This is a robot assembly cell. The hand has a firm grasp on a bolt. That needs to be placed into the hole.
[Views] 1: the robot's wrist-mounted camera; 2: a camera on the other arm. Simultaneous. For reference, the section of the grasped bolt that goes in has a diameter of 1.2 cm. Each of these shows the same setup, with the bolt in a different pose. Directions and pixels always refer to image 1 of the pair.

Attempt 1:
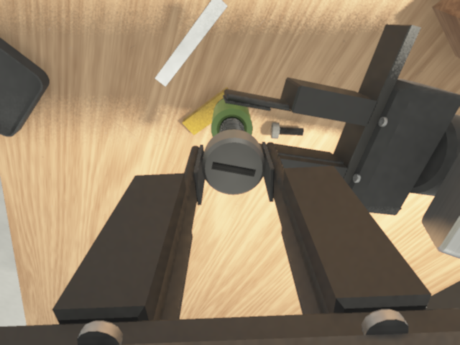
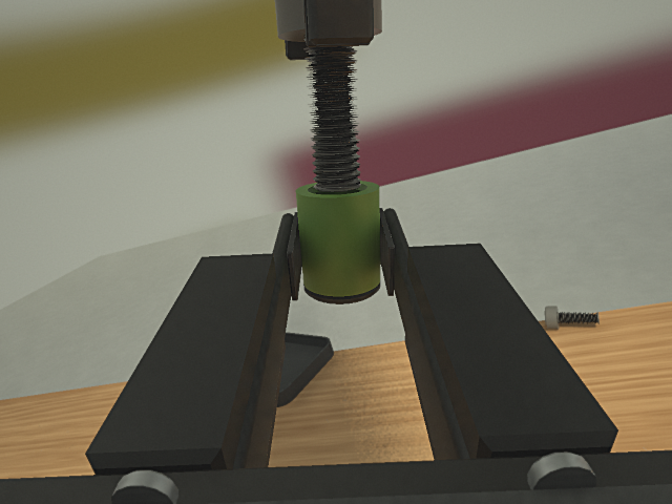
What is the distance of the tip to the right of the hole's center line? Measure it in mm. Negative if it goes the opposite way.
0.0

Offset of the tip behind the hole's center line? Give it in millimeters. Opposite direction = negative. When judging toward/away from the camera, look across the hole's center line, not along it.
0.0

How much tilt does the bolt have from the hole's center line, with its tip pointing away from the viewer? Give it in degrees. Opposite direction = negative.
0
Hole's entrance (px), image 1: [231, 129]

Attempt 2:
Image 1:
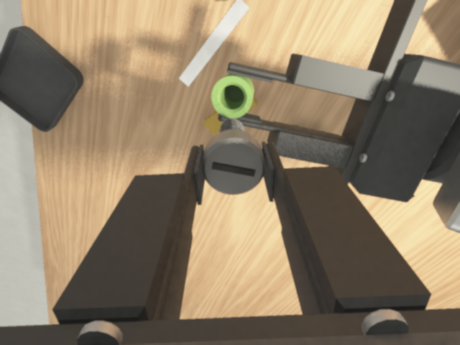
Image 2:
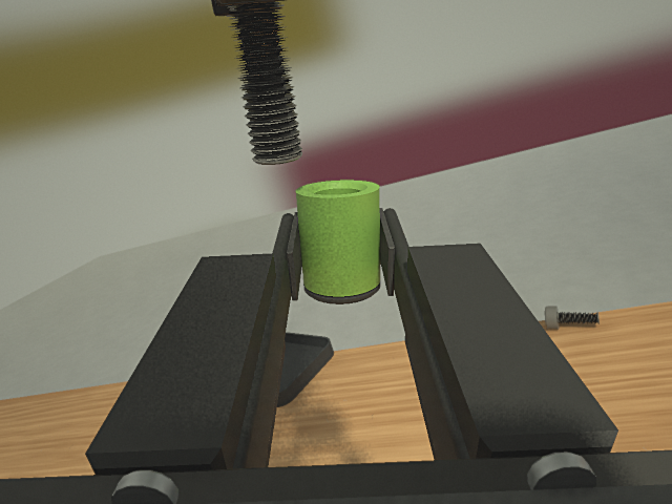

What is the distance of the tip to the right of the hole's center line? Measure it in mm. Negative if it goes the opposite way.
0.8

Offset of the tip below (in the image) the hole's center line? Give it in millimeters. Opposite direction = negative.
13.9

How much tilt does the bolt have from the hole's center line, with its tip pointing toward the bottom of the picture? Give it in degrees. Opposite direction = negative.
-4
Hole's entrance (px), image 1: [231, 97]
